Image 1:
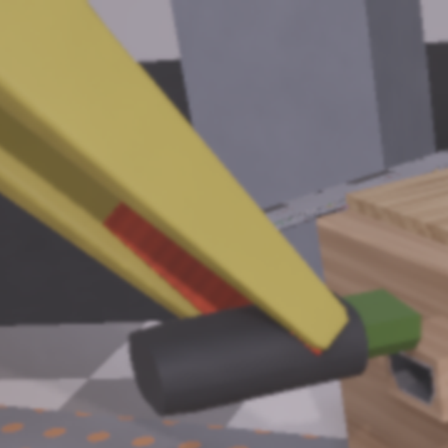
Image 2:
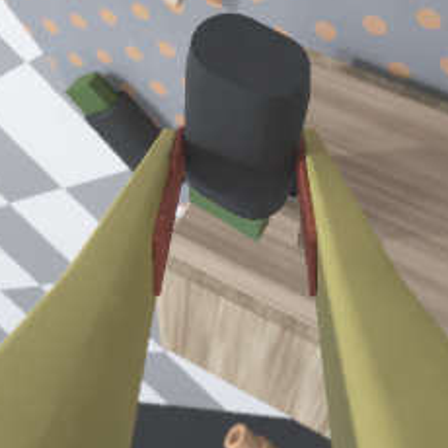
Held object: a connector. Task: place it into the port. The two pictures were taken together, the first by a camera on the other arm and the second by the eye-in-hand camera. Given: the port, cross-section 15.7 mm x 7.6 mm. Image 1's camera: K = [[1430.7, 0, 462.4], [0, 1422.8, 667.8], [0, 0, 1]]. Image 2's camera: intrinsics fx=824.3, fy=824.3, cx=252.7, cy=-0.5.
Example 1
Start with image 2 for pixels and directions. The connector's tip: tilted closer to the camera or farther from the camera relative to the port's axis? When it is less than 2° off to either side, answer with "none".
farther

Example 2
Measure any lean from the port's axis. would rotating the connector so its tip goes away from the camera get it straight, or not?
no

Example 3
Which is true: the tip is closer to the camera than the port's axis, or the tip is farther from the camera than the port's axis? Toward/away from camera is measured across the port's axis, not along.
closer

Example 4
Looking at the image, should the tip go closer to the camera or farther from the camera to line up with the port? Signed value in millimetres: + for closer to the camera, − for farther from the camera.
-10.1

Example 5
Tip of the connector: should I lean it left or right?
Right.

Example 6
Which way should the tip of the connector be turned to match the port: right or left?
Right

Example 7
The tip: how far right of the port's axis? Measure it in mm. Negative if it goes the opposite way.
-6.9

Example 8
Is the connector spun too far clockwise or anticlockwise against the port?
clockwise
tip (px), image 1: (403, 319)
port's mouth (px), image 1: (412, 377)
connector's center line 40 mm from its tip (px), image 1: (196, 363)
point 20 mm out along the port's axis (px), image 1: (319, 406)
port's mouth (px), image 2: (268, 168)
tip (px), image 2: (232, 207)
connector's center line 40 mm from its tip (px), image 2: (246, 88)
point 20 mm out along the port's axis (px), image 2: (272, 107)
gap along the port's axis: 1.4 mm
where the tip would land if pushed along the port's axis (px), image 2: (232, 211)
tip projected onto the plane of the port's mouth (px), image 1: (410, 317)

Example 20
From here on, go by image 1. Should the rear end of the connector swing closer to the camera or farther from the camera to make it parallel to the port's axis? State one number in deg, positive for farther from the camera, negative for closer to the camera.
-3

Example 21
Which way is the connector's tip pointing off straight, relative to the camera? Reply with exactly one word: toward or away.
toward
